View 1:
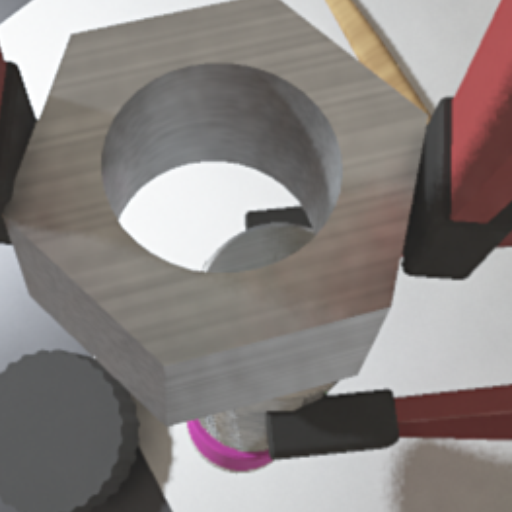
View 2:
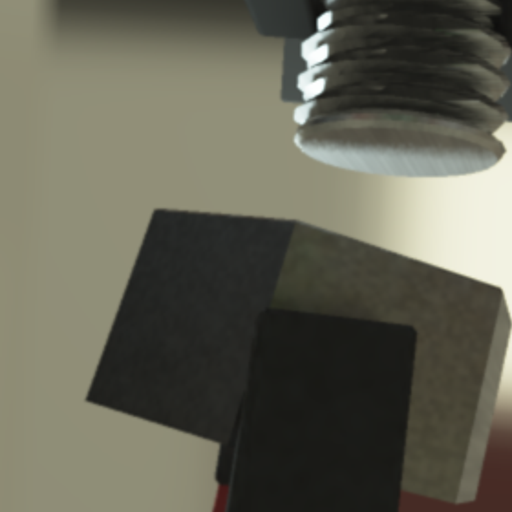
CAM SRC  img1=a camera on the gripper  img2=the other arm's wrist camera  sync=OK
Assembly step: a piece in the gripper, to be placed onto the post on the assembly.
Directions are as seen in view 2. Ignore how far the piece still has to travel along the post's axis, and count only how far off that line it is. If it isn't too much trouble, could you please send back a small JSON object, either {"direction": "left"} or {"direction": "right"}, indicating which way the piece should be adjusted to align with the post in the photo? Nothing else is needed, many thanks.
{"direction": "right"}
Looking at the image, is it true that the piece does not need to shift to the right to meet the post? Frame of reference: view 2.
No
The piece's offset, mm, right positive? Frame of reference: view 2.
-5 mm
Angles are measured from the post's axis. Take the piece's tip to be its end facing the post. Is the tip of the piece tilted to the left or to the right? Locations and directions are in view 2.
The tip is tilted to the right.
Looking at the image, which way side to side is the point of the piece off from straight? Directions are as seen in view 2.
Right
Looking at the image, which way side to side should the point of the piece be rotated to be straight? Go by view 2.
Left
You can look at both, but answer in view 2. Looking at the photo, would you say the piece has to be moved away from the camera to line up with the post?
No
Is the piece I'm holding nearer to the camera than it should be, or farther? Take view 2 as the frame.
It's farther than it should be.
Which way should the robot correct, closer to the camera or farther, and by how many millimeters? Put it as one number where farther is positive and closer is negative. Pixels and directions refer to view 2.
-8 mm
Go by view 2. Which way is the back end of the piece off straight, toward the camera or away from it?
Toward the camera, by 1.6°.
